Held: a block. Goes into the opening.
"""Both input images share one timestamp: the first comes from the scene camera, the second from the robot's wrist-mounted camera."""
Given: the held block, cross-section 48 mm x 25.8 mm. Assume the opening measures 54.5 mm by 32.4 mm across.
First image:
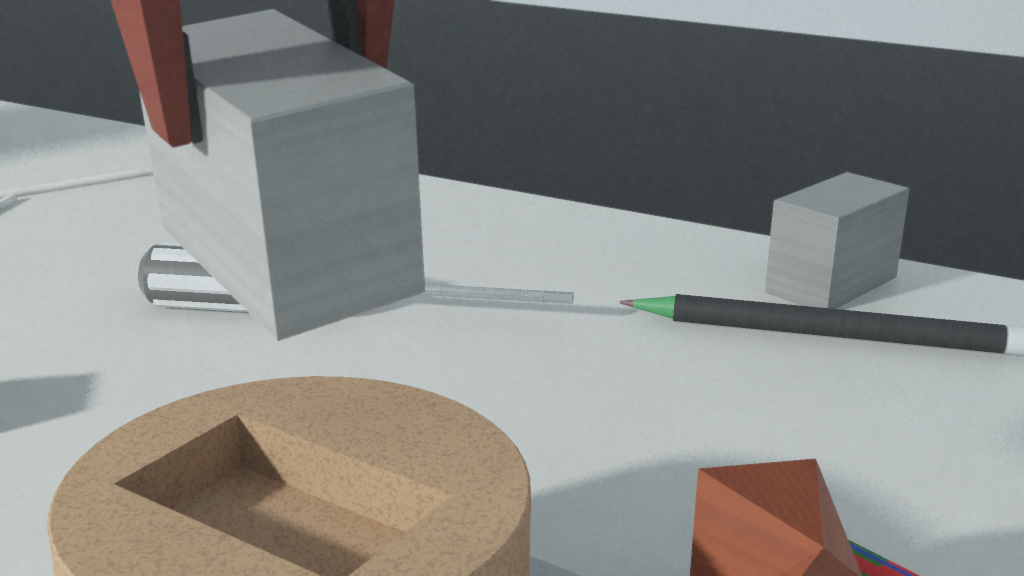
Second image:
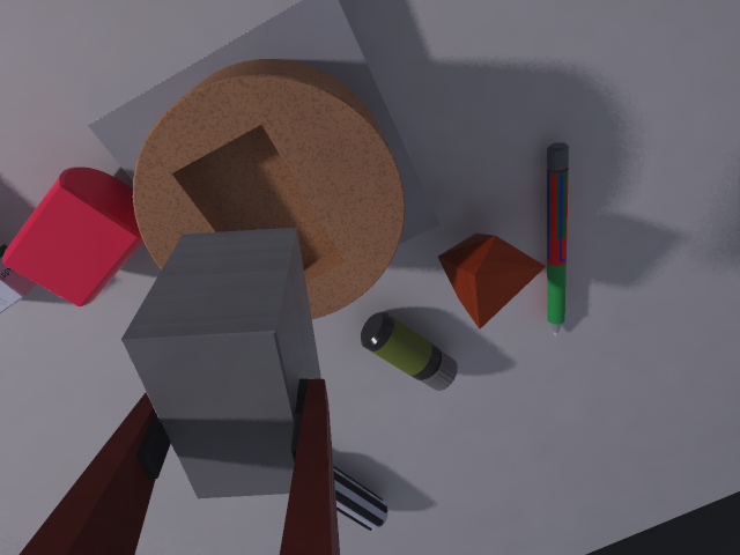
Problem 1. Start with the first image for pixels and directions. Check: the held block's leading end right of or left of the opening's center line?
Right
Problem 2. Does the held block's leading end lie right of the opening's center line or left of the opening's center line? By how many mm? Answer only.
Right, 3.4 mm
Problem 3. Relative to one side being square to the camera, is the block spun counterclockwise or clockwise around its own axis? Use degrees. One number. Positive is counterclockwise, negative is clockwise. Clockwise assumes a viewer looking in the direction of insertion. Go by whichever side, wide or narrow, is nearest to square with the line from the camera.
22.5
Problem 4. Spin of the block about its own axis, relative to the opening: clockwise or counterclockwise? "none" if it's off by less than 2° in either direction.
Clockwise
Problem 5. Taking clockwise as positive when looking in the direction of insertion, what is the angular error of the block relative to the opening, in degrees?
22.7°
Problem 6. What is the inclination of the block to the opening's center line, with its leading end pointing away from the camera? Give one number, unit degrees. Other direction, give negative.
5.4
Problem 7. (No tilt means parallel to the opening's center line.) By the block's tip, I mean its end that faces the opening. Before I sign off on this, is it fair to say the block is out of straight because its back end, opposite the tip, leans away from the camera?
No
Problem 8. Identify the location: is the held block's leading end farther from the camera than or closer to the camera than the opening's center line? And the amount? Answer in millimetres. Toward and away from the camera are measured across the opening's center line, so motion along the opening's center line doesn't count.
Closer, 3.1 mm
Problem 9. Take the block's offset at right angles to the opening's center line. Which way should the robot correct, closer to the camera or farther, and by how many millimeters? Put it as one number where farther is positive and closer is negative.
+3.1 mm
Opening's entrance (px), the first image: (282, 489)
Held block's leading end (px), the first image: (287, 259)
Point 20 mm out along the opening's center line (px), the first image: (275, 394)
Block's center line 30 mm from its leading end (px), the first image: (267, 91)
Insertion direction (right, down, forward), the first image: [-0.02, 0.92, 0.39]
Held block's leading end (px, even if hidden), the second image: (259, 312)
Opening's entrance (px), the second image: (264, 221)
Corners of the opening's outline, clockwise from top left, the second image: (171, 173), (261, 124), (345, 262), (267, 300)
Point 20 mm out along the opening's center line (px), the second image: (259, 249)
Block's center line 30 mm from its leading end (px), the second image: (235, 405)
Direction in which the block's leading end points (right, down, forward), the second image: [-0.03, -0.58, 0.82]
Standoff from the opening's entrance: 46.9 mm
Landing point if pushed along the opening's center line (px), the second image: (272, 232)
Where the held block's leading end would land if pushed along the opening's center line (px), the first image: (301, 496)
